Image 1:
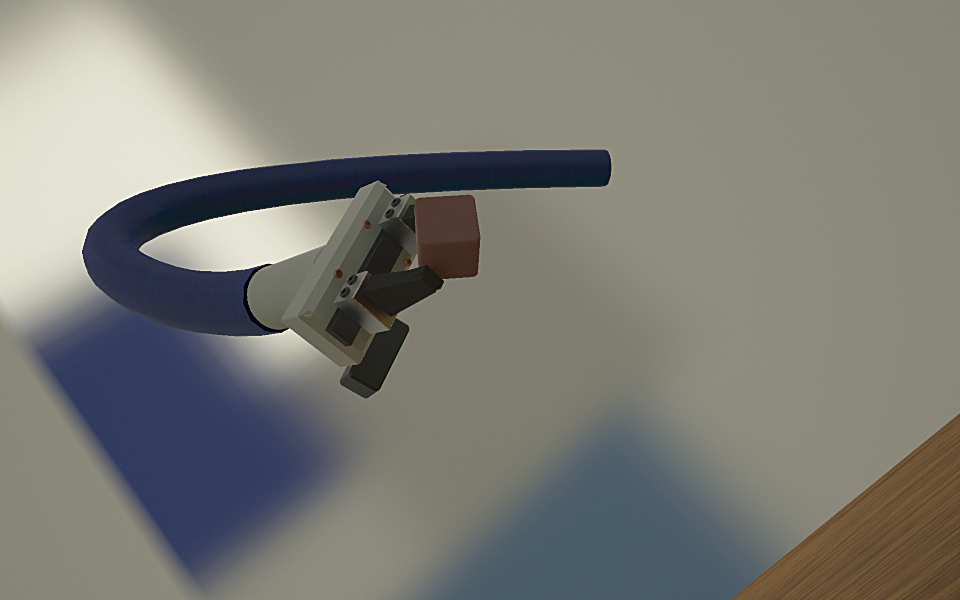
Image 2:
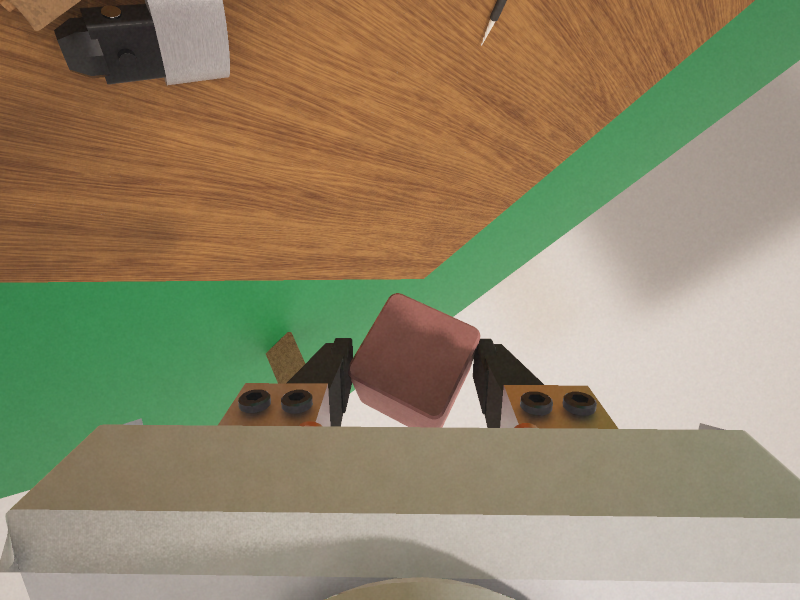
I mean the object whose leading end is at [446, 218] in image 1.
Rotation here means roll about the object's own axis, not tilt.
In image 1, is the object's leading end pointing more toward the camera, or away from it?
toward
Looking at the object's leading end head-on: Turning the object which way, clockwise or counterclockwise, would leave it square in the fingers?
clockwise
